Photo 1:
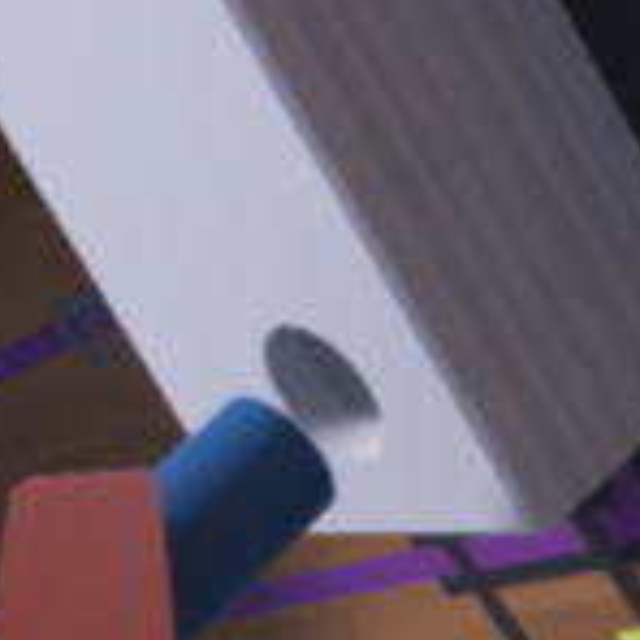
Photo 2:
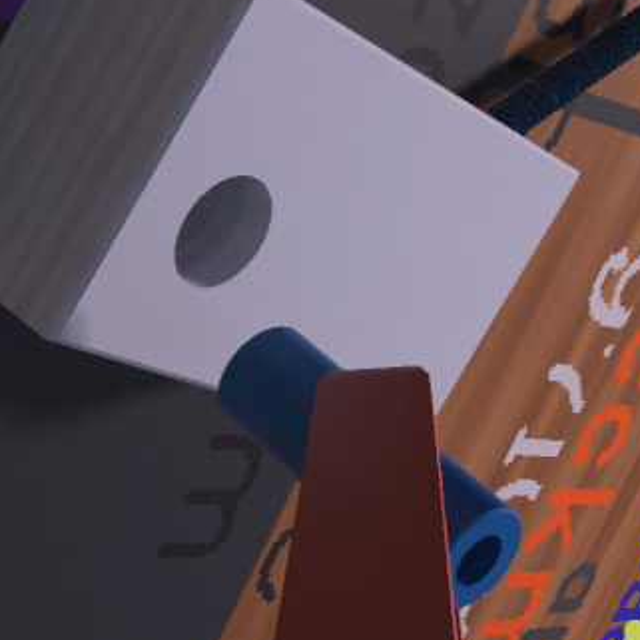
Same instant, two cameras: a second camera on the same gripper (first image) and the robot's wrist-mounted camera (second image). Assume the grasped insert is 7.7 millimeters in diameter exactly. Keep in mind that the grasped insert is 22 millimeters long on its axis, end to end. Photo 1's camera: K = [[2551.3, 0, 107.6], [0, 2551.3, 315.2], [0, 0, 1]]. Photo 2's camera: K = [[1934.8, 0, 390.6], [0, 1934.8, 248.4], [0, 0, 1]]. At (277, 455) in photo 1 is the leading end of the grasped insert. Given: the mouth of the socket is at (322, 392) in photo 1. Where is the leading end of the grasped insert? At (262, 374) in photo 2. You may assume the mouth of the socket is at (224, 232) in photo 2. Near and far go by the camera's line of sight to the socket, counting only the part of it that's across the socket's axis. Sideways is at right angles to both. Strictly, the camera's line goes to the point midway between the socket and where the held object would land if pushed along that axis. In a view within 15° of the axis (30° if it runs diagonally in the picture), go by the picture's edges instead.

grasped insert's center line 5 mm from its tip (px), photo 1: (216, 515)
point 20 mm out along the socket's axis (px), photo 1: (66, 607)
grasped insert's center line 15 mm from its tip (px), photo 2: (401, 494)
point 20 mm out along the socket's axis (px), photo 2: (420, 370)
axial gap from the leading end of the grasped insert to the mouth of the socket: 8 mm
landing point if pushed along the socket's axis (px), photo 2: (187, 317)
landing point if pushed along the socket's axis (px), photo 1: (382, 366)
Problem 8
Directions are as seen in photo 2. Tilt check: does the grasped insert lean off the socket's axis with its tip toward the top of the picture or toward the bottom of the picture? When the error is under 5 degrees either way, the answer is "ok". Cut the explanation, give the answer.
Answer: ok
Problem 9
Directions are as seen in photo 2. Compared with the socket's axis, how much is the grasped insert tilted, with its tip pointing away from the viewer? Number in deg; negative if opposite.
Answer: 2
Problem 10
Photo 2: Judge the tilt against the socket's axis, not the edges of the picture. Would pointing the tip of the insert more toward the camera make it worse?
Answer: No
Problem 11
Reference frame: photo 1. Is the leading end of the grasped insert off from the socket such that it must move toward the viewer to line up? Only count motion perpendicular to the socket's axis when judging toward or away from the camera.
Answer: no
